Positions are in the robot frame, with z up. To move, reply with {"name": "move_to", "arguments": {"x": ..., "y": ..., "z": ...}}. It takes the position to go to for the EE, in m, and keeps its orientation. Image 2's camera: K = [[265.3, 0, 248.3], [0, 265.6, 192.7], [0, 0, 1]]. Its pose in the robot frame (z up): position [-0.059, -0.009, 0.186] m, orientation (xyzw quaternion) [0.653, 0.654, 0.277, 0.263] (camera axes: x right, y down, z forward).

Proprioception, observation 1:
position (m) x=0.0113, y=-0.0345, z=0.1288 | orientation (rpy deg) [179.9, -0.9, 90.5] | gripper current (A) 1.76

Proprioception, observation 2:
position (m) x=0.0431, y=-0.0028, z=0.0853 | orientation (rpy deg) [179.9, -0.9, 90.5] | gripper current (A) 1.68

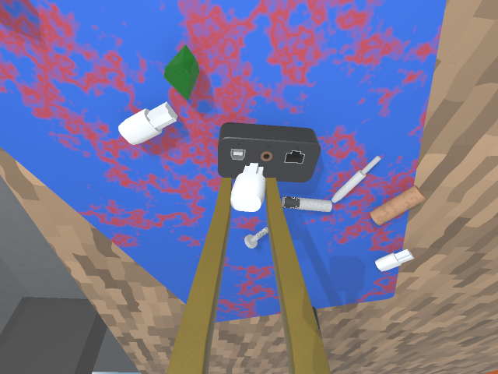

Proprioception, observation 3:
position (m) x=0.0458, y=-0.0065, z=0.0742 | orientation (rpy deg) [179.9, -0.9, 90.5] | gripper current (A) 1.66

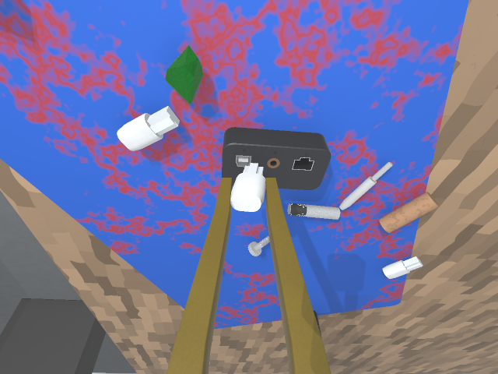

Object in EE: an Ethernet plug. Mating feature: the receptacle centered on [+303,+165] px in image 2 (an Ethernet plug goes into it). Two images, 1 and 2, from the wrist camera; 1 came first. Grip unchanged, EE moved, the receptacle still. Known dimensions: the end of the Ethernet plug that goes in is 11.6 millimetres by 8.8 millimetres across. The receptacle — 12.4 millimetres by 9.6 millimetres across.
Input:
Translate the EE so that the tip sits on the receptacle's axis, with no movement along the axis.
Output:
{"name": "move_to", "arguments": {"x": 0.0463, "y": 0.0262, "z": 0.0742}}
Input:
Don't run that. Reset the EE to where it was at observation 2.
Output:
{"name": "move_to", "arguments": {"x": 0.0431, "y": -0.0028, "z": 0.0853}}
